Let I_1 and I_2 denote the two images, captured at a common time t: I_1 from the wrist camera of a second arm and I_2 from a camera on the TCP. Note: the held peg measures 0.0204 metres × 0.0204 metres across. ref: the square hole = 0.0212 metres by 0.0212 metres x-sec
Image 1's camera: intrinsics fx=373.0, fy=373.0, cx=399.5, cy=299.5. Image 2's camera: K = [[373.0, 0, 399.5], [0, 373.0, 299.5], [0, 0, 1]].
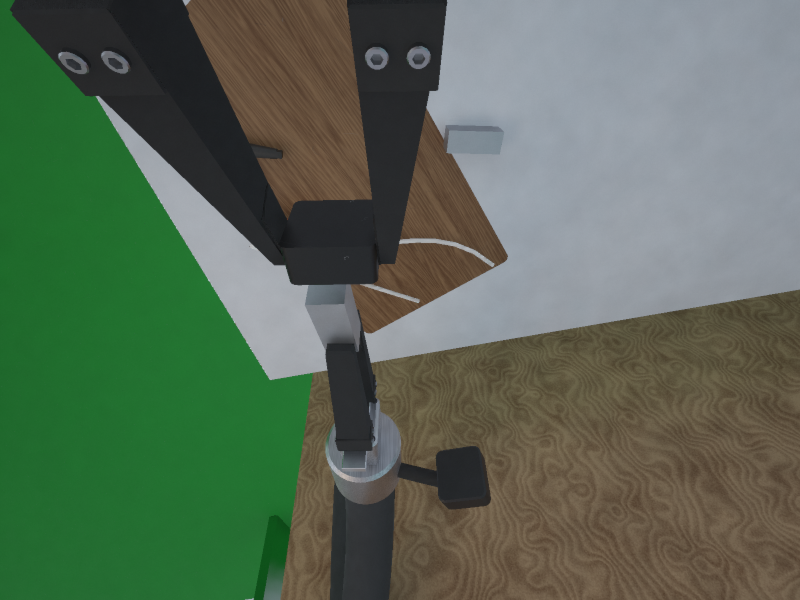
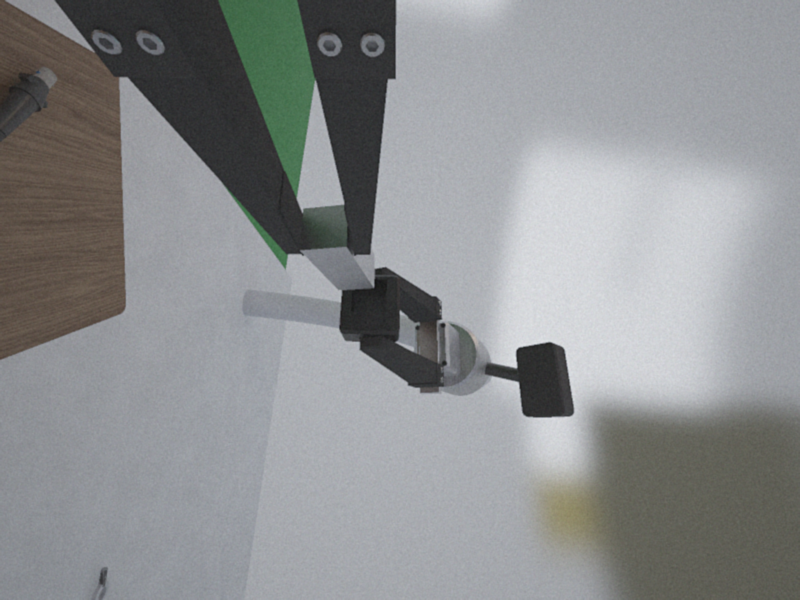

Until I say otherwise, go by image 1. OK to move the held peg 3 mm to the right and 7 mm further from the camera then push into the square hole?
No. That move goes the wrong way. Tilt the held peg's back end 4.8° to the left and 8.9° nearer to the camera, pivoting on its tip. Move the held peg 3 mm to the right and 7 mm nearer to the camera. Then push it straight in.
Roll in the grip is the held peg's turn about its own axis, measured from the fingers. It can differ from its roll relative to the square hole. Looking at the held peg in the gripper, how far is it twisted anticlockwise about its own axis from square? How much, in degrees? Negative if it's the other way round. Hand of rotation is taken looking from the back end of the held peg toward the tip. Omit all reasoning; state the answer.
+0.2
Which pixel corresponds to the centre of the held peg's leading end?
[326, 288]
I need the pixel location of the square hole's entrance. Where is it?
[327, 260]
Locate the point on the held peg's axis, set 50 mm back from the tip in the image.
[343, 336]
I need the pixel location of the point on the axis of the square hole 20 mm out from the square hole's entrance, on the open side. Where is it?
[333, 291]
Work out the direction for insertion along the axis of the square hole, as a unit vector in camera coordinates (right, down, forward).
[-0.01, -0.71, -0.70]
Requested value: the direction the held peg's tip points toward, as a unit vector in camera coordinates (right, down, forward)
[-0.05, -0.58, -0.81]
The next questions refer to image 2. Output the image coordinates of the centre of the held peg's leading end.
[356, 271]
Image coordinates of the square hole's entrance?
[369, 295]
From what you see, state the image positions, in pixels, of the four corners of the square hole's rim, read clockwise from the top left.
[352, 278], [387, 279], [386, 311], [351, 311]
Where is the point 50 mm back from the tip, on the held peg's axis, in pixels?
[325, 229]
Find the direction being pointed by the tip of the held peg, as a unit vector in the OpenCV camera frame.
[0.16, 0.30, 0.94]
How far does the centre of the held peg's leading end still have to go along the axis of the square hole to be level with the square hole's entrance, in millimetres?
24 mm
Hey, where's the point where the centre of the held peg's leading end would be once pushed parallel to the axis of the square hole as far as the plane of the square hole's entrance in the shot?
[360, 287]
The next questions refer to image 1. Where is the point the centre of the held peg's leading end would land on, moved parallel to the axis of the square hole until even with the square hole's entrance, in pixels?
[319, 252]
